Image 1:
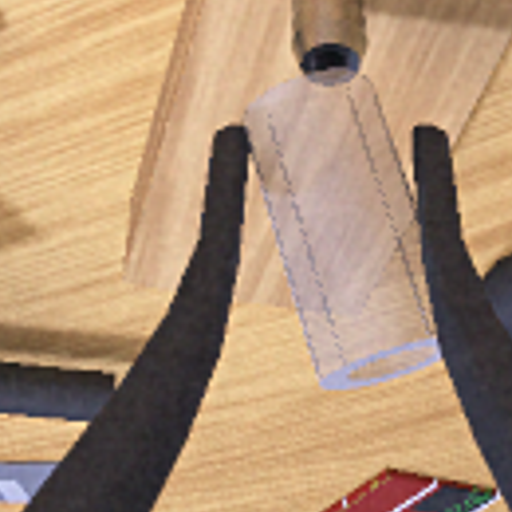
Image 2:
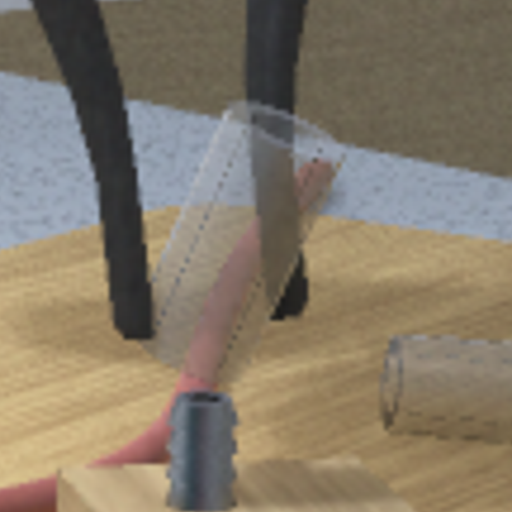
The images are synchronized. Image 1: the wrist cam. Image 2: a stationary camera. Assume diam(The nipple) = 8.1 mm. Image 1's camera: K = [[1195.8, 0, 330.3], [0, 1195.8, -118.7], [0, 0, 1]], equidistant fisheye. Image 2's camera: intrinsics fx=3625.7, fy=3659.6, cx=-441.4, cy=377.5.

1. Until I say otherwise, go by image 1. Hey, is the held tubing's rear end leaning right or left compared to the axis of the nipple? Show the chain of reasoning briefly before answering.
Leading end at [307, 103]
20 mm back along its center line: [366, 285]
If it were straight, that would be at [312, 265]
The difference has a component of 54.2 px right
At about 10.98 px/mm, that's 54.2 / 10.98 = 4.9 mm
Its rear end leans asin(4.9 / 20) = 14° that way, so its leading end points left
So: right
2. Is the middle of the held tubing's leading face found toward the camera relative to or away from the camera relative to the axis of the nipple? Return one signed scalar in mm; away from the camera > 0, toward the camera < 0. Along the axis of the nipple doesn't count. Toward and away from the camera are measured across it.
0.0
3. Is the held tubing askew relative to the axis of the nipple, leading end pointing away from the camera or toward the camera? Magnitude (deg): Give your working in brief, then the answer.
If it were straight, the held tubing would be seen about 47° from end-on
It's seen about 65° from end-on
Its rear end leans 65 - 47 = 18° away from the camera, so its leading end points toward the camera
So: toward, 18°
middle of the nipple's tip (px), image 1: [330, 64]
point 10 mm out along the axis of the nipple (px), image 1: [333, 136]
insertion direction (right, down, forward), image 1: [-0.03, -0.59, 0.81]
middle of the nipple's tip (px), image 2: [203, 397]
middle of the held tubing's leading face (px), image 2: [186, 353]
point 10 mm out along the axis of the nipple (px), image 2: [206, 310]
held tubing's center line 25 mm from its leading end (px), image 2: [275, 155]
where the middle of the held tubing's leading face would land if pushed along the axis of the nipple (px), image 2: [184, 399]
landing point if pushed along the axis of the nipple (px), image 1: [306, 65]
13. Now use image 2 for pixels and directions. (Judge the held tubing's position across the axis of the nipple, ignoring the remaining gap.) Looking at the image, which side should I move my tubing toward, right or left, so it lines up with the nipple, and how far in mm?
Right, 2.1 mm
